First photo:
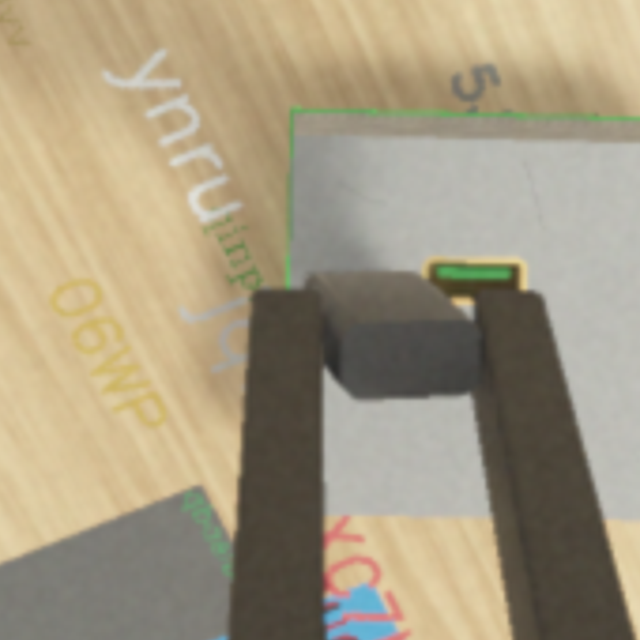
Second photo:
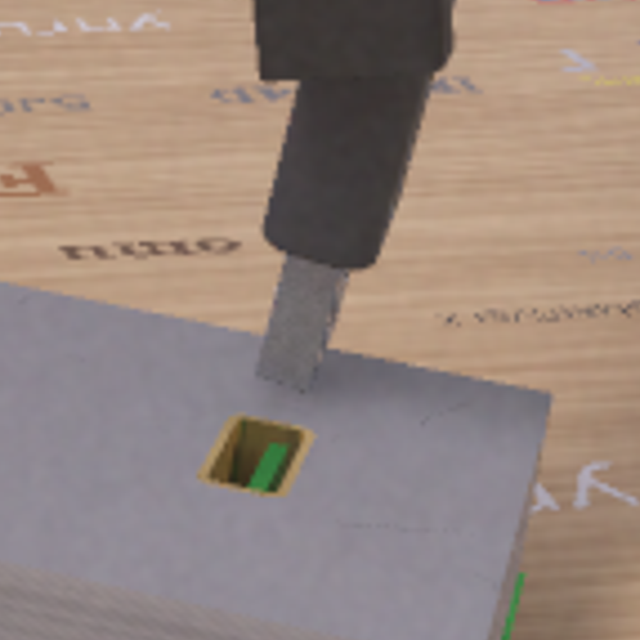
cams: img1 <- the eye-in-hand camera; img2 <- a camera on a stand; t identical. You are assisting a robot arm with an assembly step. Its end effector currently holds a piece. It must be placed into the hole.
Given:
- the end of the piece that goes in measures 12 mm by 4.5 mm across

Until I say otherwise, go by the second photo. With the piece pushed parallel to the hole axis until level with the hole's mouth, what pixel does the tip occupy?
(291, 375)
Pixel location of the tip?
(295, 350)
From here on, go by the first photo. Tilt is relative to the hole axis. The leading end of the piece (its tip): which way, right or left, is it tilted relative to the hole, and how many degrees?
Left, 10°
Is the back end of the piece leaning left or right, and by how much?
Right, 10°
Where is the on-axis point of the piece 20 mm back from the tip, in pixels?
(376, 319)
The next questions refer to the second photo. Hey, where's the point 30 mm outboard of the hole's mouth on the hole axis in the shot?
(318, 65)
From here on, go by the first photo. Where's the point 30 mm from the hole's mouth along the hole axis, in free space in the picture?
(503, 358)
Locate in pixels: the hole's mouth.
(474, 281)
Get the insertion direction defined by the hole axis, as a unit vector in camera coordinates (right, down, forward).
[-0.02, -0.23, 0.97]
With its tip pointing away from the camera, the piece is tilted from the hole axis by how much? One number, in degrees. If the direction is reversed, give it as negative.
4
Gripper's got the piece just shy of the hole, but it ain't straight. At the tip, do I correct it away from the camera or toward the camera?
Toward
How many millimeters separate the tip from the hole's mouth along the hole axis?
2.1 mm
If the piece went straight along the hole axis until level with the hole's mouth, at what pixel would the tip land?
(346, 282)
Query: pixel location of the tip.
(347, 286)
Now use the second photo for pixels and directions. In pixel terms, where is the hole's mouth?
(257, 455)
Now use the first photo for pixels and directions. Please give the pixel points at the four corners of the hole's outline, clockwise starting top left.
(427, 261), (522, 263), (520, 301), (426, 299)
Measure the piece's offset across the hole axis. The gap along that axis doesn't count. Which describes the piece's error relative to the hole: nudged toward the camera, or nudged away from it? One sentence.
It's nudged toward the camera.
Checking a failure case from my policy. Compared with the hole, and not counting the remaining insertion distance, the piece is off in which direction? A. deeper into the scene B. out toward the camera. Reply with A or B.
B
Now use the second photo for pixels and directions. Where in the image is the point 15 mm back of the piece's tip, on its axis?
(339, 185)
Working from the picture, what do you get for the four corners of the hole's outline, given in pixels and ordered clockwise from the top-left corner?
(238, 417), (307, 431), (276, 495), (205, 479)
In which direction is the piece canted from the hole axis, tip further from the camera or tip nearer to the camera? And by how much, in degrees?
9 degrees further
